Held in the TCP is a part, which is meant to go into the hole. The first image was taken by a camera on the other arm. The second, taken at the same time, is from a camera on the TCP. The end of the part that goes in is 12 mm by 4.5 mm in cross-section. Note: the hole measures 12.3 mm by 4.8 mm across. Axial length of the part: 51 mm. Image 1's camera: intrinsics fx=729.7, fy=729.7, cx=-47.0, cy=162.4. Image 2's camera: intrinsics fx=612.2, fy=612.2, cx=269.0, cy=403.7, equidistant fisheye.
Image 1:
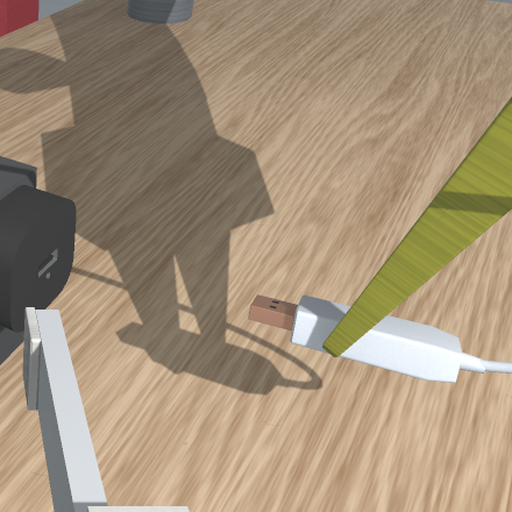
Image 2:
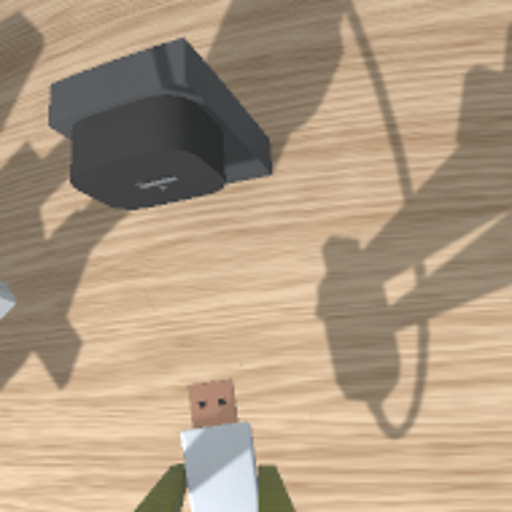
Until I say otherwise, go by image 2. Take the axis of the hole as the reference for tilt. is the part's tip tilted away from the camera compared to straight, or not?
yes
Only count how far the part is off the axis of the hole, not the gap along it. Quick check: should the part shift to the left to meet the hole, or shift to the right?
It should shift to the left.
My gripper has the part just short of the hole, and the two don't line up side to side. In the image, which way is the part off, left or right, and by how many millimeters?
Right, 12.8 mm
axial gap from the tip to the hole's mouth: 61.5 mm
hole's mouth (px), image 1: x=48, y=262
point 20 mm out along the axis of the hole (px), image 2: x=157, y=244
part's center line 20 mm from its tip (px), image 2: x=220, y=457
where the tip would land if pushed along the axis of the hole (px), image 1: x=69, y=240
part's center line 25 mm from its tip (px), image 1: x=346, y=330
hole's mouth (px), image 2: x=155, y=181
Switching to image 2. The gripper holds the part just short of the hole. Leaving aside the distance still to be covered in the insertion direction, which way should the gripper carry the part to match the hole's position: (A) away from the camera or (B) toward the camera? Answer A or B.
A
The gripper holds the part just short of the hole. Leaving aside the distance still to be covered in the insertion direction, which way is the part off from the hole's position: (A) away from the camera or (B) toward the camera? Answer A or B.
B
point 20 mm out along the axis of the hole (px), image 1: x=103, y=284
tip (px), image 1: x=252, y=306
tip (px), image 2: x=210, y=383
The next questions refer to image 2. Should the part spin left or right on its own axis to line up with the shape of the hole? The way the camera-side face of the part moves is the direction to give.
left
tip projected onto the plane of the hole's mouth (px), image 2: x=198, y=170
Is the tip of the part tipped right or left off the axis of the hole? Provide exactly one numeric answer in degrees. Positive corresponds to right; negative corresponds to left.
-3
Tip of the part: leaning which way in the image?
Left
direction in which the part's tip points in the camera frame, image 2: [-0.14, -0.98, 0.11]
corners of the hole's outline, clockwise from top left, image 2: x=133, y=183, x=170, y=174, x=177, y=179, x=141, y=188
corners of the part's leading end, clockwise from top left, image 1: x=257, y=294, x=254, y=308, x=247, y=319, x=250, y=304
